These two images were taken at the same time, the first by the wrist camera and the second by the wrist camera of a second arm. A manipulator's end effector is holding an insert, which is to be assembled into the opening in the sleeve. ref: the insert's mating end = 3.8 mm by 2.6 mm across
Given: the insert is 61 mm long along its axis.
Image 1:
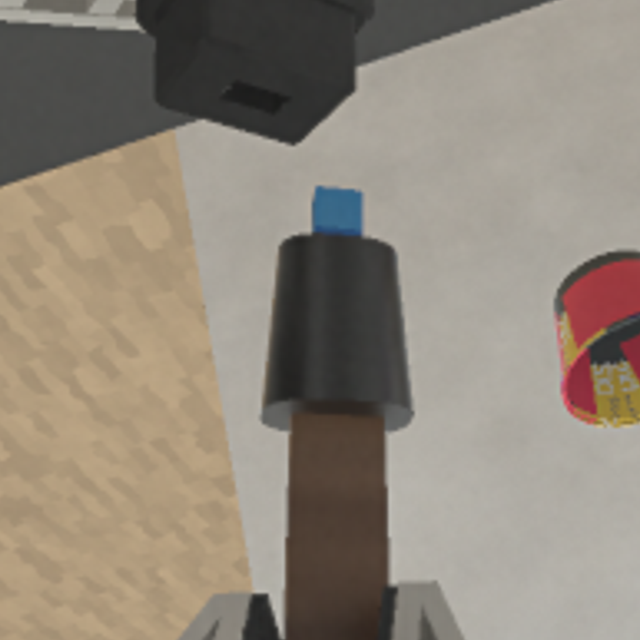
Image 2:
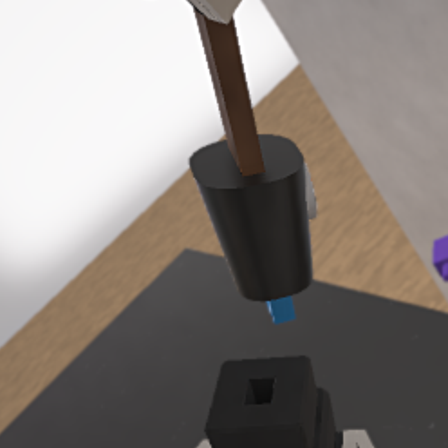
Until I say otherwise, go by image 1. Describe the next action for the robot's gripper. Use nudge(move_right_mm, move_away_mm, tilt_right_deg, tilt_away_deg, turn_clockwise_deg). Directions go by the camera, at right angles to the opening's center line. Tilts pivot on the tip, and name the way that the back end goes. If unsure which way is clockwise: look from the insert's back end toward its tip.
nudge(-6.4, -6.0, 1, 0, 20)
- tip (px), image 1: (337, 194)
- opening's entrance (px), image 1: (255, 99)
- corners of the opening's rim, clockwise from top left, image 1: (236, 81), (289, 98), (273, 115), (220, 99)
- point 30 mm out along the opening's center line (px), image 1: (253, 477)
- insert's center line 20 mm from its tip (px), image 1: (337, 427)
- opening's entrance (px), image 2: (259, 390)
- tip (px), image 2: (281, 313)
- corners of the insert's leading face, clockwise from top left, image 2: (267, 307), (288, 302), (296, 319), (275, 325)
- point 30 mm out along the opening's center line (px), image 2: (181, 132)
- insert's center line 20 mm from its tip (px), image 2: (244, 151)
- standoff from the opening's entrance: 4.7 mm
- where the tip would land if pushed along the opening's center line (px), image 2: (288, 343)
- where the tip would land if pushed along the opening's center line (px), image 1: (336, 142)
